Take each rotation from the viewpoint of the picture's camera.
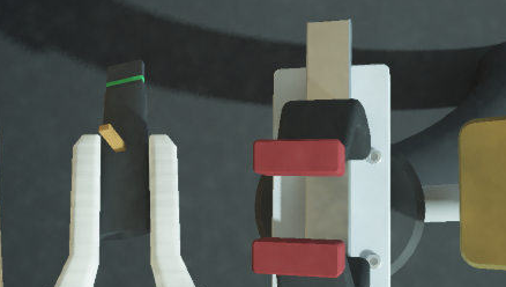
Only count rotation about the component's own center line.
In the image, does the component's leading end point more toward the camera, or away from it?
away
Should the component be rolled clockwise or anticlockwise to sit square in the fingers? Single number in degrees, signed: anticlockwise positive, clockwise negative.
-22
